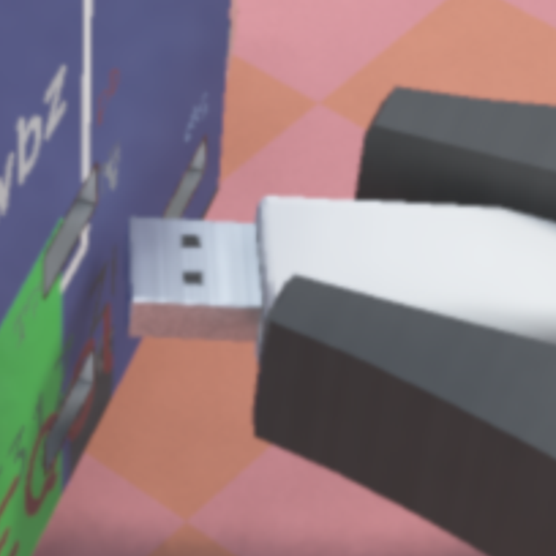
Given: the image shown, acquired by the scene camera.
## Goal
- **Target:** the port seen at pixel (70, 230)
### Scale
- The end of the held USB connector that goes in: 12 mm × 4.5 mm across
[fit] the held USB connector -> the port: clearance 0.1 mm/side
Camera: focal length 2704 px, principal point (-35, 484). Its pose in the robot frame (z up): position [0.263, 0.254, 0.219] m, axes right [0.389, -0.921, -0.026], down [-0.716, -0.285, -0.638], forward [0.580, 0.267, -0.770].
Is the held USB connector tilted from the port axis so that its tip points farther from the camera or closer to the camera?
closer
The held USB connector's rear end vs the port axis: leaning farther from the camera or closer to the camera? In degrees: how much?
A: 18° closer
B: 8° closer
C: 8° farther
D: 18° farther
D
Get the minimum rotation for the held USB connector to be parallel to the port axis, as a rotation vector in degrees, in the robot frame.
[-4, 0, -21]
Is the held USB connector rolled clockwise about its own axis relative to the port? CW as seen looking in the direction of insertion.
yes
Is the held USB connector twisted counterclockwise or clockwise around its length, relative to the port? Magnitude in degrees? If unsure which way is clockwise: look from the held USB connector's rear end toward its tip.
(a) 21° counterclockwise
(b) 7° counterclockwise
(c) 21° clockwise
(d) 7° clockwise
d
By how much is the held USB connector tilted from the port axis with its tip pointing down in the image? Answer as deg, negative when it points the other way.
13
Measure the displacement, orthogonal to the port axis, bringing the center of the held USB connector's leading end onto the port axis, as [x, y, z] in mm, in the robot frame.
[-4.0, 0.0, 8.1]
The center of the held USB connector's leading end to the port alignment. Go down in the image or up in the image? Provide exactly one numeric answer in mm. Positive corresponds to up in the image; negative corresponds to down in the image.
3
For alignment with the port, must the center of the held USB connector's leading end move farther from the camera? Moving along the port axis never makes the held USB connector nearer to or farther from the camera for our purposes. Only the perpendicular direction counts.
no
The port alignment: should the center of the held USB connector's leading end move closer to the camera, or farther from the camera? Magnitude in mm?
closer, 9 mm
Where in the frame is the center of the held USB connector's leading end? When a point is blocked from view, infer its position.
(127, 275)
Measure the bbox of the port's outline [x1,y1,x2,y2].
[44, 165, 95, 295]
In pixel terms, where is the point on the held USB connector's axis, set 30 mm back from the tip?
(455, 293)
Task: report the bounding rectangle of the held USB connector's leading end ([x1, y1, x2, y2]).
[123, 215, 130, 337]
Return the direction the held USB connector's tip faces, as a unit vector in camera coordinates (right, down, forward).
[-1.00, -0.05, -0.02]
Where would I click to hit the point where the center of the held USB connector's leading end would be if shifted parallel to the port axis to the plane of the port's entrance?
(86, 264)
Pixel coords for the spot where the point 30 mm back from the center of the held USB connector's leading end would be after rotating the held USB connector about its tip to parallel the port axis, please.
(445, 365)
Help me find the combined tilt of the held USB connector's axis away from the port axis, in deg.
22°
